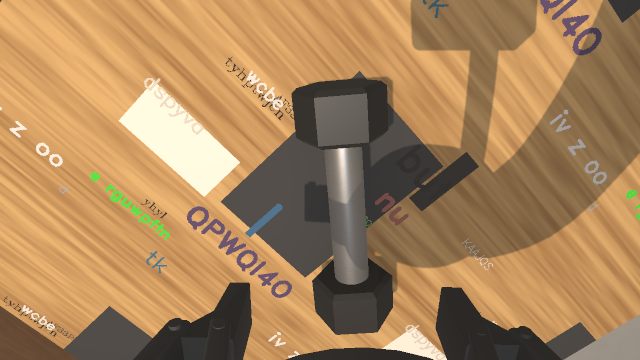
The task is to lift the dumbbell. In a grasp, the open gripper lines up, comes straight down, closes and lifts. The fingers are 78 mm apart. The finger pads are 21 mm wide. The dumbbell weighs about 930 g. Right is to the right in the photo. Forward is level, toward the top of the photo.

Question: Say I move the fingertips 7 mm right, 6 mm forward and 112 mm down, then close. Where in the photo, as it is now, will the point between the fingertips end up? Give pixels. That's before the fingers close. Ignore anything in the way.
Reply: (347, 192)

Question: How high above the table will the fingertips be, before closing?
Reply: 18 mm

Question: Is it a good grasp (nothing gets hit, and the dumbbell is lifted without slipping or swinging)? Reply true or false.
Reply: true
